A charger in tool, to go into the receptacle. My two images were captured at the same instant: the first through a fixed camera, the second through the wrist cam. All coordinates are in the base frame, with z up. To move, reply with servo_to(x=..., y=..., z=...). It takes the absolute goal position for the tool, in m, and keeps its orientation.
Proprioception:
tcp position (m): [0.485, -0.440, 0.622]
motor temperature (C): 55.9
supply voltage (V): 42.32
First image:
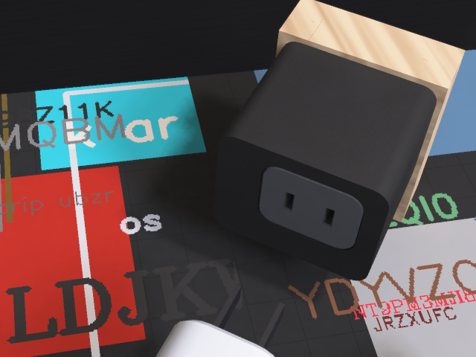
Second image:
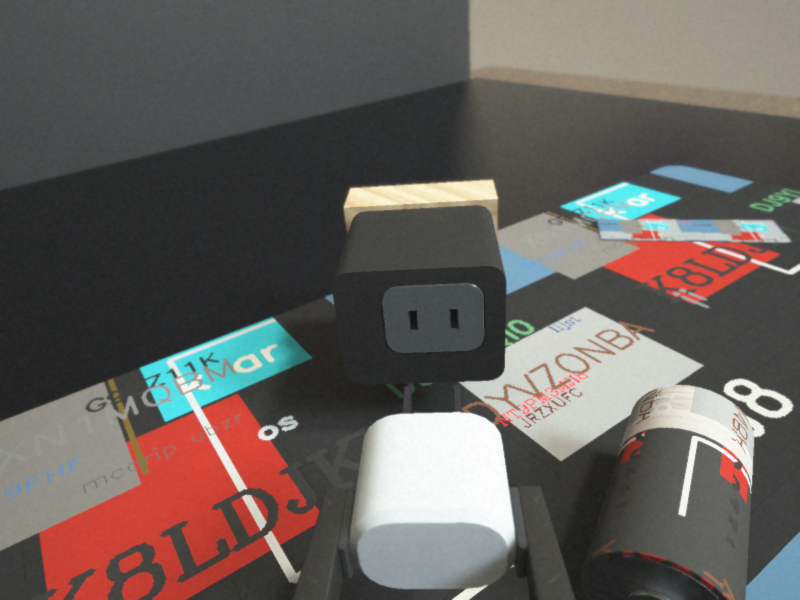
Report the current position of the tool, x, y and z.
[0.485, -0.440, 0.622]
